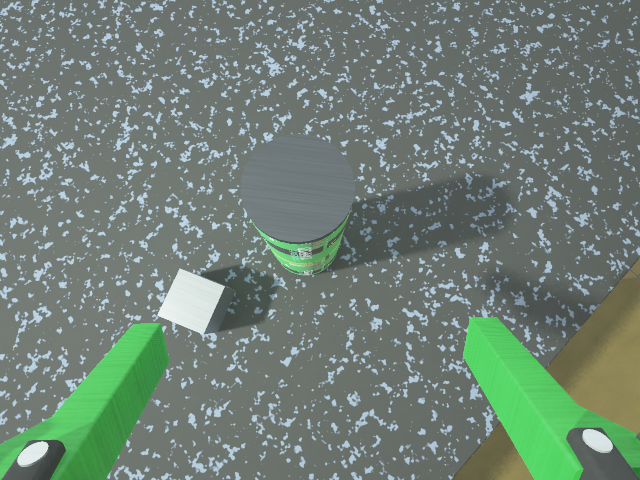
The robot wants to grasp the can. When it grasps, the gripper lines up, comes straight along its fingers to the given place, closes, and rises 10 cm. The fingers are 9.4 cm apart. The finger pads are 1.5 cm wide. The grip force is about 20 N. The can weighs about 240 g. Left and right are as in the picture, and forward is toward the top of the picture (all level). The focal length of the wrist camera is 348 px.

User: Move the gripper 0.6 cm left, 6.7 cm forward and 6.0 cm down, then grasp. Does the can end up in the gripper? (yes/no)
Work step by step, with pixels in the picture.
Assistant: Open fingertips: (214, 200) and (395, 198)
Their height above the table: 11.3 cm
Way in: clear.
The fingers overlap it by 3.1 cm from their tips.
Width at the pads: 5.2 cm
Once gripped, the pads press on it head-on.
Weight: about 240 g
Center of mass: (303, 223)
The pads can hold that.
Answer: yes

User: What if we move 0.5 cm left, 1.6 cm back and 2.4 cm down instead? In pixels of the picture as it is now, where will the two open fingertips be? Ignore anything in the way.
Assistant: (176, 382) and (430, 377)

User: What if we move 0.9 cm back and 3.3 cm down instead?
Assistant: (198, 361) and (433, 357)

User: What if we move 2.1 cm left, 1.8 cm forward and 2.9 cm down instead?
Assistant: (147, 292) and (380, 288)

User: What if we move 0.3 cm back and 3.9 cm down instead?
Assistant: (203, 344) and (427, 339)

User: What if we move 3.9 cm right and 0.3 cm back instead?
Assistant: (290, 352) and (590, 346)

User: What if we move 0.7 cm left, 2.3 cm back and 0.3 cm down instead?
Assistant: (140, 422) and (447, 415)

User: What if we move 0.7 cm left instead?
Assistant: (143, 343) and (444, 337)

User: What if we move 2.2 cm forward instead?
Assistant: (172, 272) and (460, 267)
